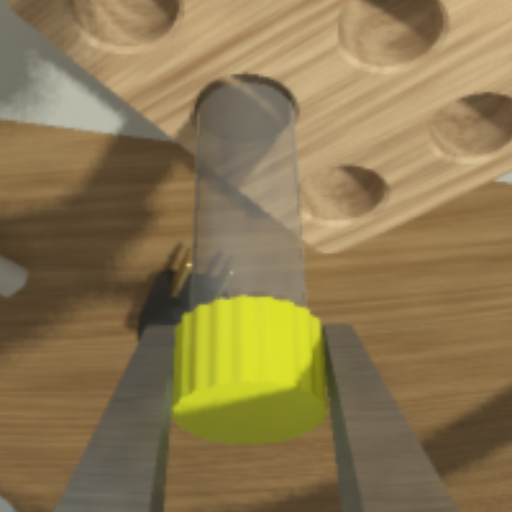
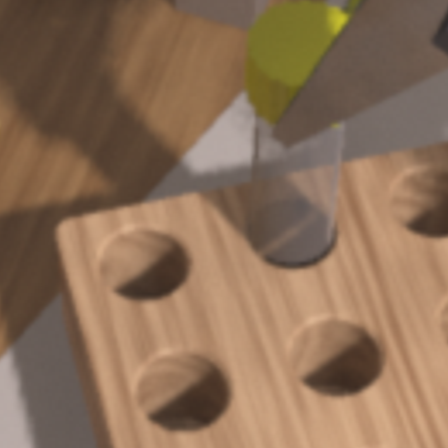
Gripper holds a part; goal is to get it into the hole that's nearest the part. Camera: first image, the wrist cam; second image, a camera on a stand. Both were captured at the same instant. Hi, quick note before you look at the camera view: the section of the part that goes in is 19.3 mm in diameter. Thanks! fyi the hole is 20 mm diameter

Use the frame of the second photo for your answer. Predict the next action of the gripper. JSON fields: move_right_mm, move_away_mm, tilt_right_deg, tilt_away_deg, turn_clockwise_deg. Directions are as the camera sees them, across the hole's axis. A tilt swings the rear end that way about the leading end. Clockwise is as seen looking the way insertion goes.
{"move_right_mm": 0.1, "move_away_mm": 0.3, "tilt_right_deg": 0, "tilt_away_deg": 0, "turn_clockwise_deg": 0}
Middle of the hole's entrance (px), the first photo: (244,113)
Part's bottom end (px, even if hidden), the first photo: (245,114)
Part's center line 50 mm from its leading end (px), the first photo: (248,333)
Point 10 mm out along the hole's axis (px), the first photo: (244,150)
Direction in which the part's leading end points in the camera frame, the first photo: [0.00, -0.71, 0.71]
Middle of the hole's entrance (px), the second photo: (291,230)
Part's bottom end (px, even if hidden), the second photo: (290,231)
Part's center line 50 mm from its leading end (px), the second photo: (301,90)
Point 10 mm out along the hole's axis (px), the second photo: (293,204)
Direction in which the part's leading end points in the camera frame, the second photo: [-0.03, 0.62, 0.78]
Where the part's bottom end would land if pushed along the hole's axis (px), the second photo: (290,231)
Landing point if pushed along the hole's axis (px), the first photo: (245,113)
